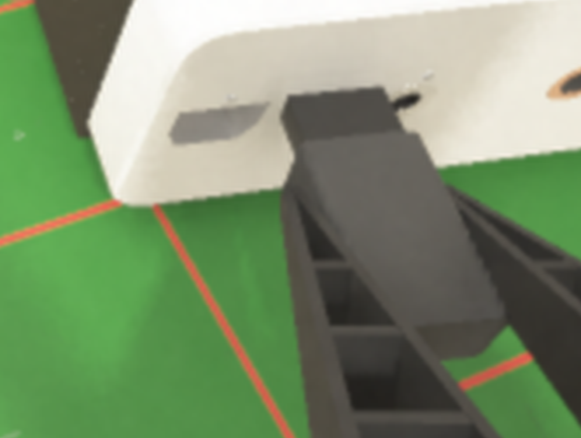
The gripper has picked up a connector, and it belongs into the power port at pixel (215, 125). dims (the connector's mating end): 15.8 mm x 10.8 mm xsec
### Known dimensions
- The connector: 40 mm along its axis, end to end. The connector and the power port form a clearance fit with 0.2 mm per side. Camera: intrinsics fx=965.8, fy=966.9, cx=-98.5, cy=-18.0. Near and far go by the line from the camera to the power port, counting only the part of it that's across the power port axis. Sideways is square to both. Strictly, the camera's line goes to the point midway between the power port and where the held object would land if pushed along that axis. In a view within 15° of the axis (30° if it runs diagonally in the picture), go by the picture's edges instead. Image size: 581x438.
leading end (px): [327, 108]
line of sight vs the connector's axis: 60°
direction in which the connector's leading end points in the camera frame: [-0.06, -0.73, 0.68]
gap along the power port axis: 1 mm
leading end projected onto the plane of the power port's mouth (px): [323, 102]
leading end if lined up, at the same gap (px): [218, 131]
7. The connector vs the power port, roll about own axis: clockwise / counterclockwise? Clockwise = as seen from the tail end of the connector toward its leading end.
counterclockwise
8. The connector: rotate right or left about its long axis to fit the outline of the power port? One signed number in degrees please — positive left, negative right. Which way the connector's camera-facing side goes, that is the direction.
-8
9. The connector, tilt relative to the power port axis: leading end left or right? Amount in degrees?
right, 4°
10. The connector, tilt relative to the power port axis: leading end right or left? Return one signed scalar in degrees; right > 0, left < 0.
4
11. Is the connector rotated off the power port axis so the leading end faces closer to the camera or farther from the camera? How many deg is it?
farther, 6°
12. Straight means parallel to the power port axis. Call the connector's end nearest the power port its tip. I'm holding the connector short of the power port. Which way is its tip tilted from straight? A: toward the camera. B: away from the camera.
B
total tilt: 7°
